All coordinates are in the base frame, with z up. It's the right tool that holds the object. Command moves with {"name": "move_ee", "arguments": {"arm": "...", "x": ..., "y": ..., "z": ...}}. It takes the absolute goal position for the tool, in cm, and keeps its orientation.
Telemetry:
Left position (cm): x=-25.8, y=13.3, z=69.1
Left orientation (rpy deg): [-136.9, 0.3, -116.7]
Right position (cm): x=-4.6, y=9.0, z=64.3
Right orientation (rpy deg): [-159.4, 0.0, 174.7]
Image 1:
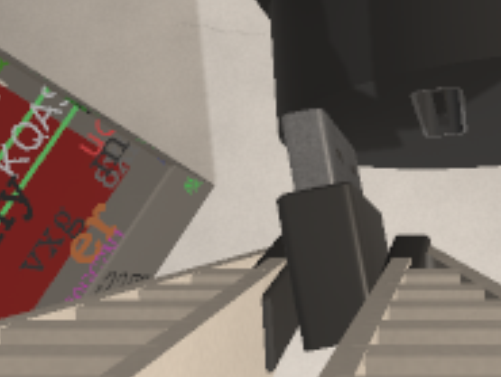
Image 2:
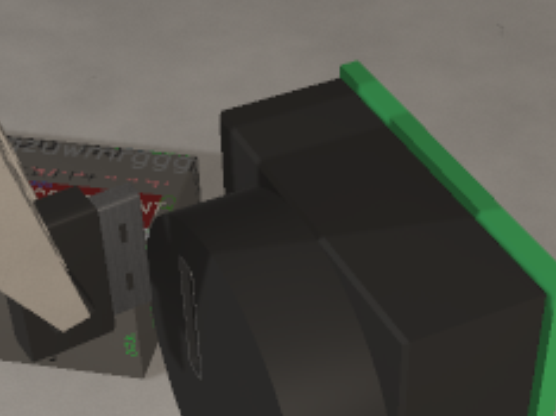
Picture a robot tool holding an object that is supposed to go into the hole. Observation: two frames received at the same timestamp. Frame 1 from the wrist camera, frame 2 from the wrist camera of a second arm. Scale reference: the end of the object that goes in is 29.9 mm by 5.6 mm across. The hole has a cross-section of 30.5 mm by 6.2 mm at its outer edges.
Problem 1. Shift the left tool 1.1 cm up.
{"name": "move_ee", "arguments": {"arm": "left", "x": -25.8, "y": 13.3, "z": 70.2}}
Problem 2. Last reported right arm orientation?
[-159.4, 0.0, 174.7]
